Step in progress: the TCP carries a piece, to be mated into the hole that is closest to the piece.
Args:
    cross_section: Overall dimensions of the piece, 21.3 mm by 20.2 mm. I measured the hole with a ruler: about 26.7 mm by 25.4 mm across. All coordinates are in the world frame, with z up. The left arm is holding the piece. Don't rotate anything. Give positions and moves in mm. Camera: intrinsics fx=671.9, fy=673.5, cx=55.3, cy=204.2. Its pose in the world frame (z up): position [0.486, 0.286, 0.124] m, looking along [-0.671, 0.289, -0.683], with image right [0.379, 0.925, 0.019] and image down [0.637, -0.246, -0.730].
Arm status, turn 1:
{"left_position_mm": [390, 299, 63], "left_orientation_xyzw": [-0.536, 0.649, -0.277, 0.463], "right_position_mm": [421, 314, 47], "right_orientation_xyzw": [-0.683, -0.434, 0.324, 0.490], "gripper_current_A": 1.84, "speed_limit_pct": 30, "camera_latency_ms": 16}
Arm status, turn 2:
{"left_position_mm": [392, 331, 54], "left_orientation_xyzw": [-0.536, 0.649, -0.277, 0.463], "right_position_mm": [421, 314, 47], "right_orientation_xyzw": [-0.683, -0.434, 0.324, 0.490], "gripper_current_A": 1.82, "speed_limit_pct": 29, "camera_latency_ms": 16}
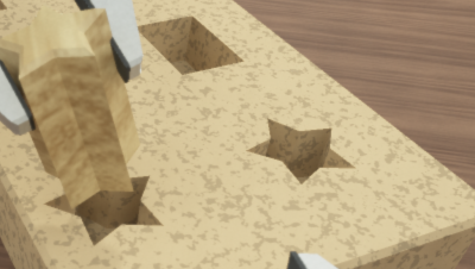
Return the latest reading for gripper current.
1.82 A
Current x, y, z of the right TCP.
[421, 314, 47]
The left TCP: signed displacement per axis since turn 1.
[2, 32, -9]
